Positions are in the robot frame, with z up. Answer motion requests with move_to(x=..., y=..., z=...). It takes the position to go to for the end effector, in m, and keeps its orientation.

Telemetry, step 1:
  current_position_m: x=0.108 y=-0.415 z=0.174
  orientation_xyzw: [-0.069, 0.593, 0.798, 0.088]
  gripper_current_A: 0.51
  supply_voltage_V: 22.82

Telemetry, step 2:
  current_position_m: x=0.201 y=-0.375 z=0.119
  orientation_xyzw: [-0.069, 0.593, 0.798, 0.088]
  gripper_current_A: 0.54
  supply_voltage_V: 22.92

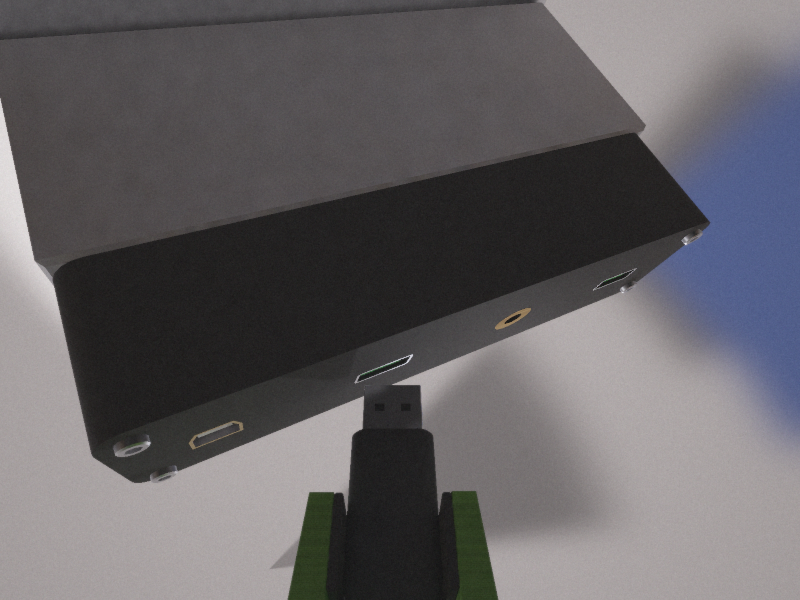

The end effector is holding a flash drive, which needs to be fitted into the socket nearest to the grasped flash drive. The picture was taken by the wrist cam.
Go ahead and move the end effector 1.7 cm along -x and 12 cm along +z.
move_to(x=0.184, y=-0.375, z=0.239)

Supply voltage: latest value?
22.92 V
